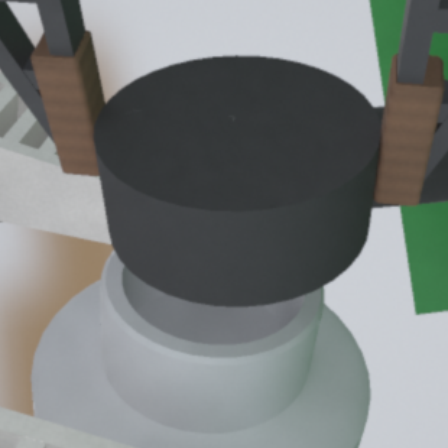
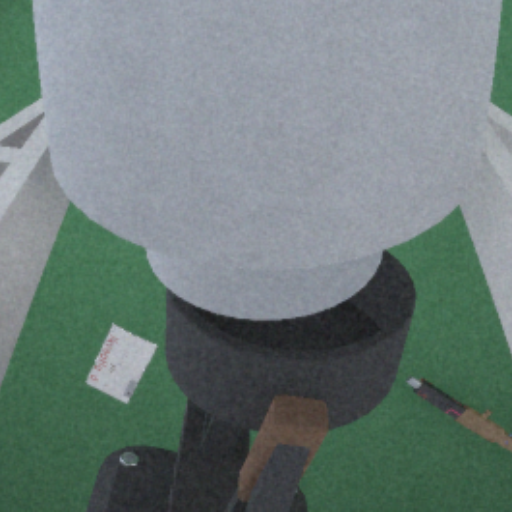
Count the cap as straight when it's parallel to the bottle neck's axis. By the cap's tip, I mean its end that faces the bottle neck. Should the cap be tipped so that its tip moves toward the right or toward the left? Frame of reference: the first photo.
Its tip should move toward the left.

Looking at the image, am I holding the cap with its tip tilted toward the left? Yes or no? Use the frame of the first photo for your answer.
No

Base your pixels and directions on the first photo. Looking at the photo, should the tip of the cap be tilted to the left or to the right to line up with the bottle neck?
To the left.

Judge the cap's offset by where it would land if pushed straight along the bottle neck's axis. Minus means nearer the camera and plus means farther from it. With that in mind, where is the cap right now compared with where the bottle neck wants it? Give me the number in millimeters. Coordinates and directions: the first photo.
+4.5 mm

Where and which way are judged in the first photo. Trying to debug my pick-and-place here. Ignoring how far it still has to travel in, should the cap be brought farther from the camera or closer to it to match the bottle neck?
Closer

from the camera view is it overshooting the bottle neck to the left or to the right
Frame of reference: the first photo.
to the right

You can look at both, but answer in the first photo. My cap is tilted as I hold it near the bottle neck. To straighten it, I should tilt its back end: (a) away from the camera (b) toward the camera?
a

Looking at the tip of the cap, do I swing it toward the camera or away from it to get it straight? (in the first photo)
Toward

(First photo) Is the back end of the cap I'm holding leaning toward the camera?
Yes.
